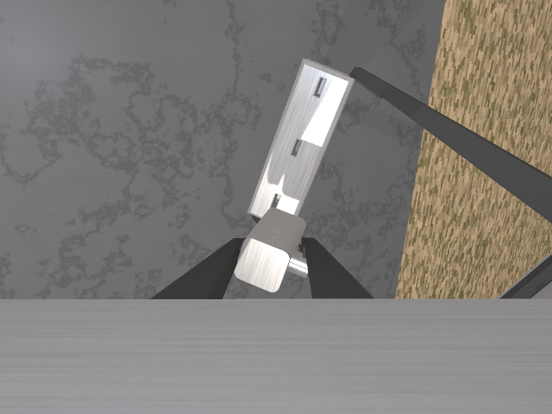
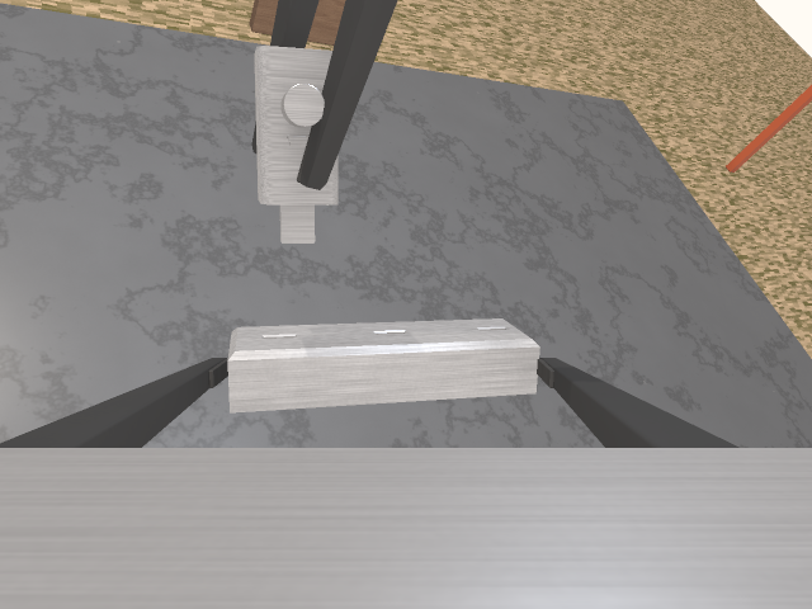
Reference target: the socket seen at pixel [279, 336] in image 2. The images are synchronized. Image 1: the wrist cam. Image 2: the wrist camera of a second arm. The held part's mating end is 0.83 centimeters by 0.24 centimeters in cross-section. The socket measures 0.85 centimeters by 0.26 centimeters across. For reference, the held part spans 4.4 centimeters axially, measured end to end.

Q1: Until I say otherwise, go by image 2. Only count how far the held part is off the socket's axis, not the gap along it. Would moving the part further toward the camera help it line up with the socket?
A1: No
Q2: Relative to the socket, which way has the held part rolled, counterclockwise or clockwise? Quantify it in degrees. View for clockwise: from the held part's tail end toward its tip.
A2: 3° counterclockwise
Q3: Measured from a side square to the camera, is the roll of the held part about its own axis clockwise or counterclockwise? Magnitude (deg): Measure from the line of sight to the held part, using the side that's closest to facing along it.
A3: 6° counterclockwise
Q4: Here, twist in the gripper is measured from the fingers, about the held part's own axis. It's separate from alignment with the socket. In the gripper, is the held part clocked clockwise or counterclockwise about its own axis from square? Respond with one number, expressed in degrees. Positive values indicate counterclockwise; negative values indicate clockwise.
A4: -19
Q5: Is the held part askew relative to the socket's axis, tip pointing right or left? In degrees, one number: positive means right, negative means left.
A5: 0
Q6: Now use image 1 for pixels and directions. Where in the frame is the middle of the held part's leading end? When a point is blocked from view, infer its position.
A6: [287, 222]
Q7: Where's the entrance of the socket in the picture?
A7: [275, 202]
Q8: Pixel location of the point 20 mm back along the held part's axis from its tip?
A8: [276, 239]
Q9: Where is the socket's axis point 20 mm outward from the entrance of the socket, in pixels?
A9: [265, 214]
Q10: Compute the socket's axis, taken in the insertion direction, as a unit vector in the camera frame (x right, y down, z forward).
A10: [0.24, -0.32, 0.91]
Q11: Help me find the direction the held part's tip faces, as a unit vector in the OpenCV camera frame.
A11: [0.24, -0.32, 0.91]
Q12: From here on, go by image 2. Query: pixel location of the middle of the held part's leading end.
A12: [297, 243]
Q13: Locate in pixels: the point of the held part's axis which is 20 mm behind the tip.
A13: [296, 160]
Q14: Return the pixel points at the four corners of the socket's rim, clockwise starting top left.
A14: [263, 335], [294, 334], [295, 337], [263, 338]
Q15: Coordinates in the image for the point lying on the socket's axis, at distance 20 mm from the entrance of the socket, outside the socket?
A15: [278, 265]
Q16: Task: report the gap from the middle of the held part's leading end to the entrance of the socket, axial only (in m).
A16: 0.0277
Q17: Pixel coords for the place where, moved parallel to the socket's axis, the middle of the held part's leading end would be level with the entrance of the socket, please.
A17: [298, 348]
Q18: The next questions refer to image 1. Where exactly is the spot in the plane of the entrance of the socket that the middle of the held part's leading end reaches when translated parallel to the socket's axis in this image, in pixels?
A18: [298, 203]
